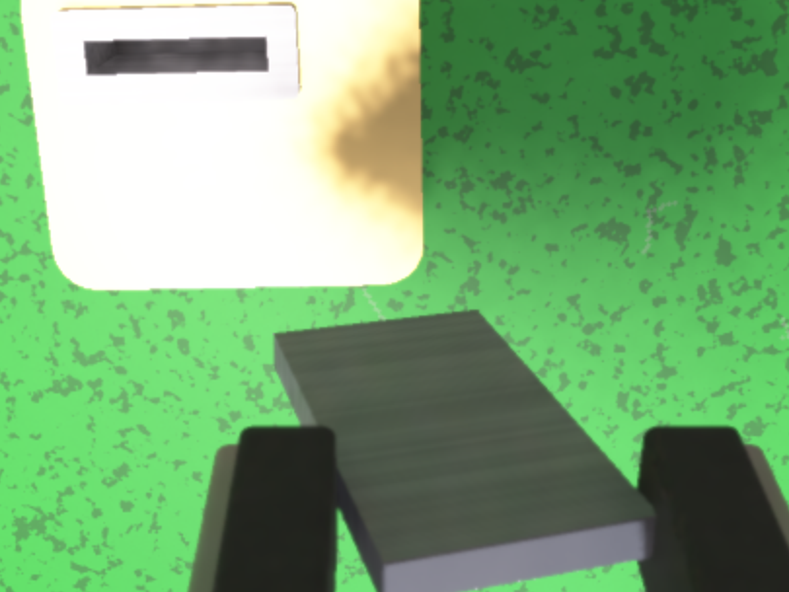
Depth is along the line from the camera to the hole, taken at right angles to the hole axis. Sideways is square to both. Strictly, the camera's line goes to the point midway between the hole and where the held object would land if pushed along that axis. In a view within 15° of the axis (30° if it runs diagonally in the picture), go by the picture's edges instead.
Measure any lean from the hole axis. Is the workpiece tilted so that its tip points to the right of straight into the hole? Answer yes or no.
no

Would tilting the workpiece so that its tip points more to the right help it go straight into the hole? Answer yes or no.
yes

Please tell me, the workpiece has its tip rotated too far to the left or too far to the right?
Too far to the left.

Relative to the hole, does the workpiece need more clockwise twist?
No.

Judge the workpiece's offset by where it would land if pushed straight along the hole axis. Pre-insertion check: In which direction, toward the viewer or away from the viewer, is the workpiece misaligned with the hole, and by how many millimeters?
Away from the viewer, 14.3 mm

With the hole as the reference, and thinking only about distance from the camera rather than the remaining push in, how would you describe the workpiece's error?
Further from the camera than the target

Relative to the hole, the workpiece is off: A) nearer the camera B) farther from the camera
B

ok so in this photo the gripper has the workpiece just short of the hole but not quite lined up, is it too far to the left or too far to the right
too far to the right

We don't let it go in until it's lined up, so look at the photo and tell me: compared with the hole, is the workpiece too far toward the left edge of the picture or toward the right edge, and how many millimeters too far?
Toward the right edge, 39.0 mm
